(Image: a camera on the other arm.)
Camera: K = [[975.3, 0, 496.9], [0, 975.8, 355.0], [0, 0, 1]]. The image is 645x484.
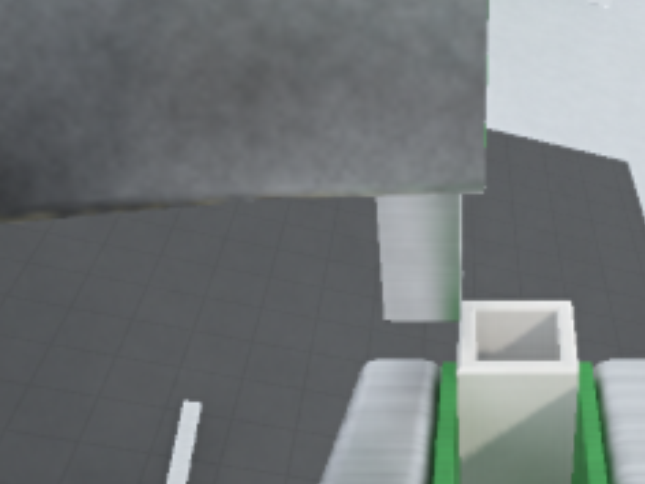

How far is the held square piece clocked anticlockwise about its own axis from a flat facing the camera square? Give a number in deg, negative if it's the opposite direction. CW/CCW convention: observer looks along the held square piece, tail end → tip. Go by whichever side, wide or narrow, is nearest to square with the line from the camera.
-4.5
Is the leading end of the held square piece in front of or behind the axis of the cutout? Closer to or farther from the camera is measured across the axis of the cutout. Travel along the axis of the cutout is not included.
behind
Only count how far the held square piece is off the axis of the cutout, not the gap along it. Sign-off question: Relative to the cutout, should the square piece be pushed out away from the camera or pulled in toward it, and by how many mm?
In toward the camera, 2.6 mm
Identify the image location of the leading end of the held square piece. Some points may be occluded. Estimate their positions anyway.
(424, 302)
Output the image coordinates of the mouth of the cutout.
(516, 332)
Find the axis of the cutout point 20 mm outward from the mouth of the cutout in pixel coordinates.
(519, 147)
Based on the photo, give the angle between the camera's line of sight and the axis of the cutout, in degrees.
52.7
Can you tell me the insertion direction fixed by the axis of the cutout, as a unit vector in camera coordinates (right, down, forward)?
[0.00, 0.78, 0.63]
